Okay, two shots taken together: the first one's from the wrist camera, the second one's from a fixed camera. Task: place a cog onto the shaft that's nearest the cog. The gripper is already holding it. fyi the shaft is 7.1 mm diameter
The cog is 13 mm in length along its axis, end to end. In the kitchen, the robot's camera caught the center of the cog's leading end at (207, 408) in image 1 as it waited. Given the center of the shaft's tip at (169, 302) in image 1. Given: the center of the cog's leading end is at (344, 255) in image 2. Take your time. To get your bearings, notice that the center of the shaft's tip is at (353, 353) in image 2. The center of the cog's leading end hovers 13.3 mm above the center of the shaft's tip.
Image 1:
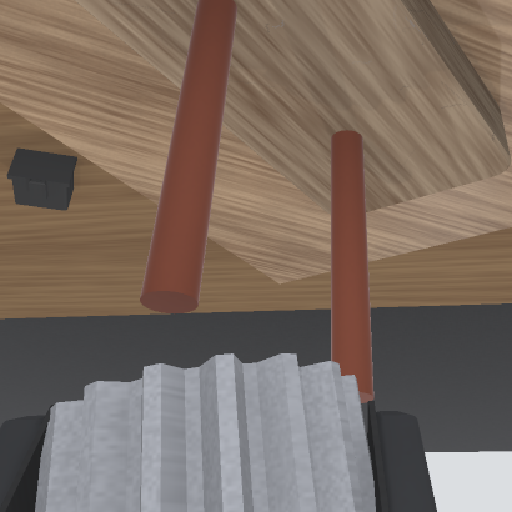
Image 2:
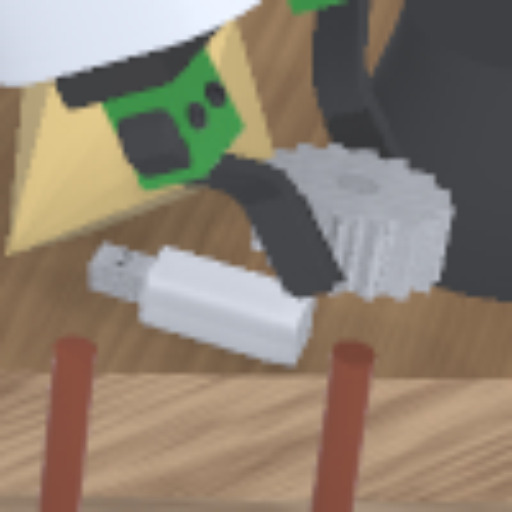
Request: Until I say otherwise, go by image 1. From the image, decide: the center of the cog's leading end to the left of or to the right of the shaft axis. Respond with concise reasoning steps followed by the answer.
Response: Leading end at (207, 408), shaft at (169, 302)
Gap along the axis ≈ 13.3 mm
Pushed straight on, it lands at (221, 284)
Its miss has a component of 49.2 px right
Scale that way ≈ 8.41 px/mm
Offset = 49.2 / 8.41 = 5.9 mm
So: Right
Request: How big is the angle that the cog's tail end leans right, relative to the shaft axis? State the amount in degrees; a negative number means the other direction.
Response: 9
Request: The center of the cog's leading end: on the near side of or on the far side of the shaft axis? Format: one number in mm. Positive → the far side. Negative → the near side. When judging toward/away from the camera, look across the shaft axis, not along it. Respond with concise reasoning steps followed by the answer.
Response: Image 1: leading end at (207, 408), shaft at (169, 302)
Image 2: leading end at (344, 255), shaft at (353, 353)
Let g be the gap along the axis, d the offset away from image 1's camera, and s the offset to the right in image 1
s ≈ 5.9 mm
In image 1 it looks 9.8 mm out along the axis: 0.93 g + 0.36 d - 0.01 s = 9.8
In image 2 it looks -3.7 mm across the axis (right is positive): 0.9 d + 0.43 s = -3.7
Solving: g = 13.3 mm, d = -6.9 mm
So: -6.9
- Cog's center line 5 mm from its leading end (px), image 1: (209, 463)
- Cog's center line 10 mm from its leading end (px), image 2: (354, 200)
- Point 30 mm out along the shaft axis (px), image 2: (375, 202)
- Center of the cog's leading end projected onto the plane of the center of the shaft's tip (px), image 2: (335, 320)
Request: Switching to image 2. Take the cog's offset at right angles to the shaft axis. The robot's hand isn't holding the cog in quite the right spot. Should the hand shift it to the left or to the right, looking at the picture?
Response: It should shift it to the right.
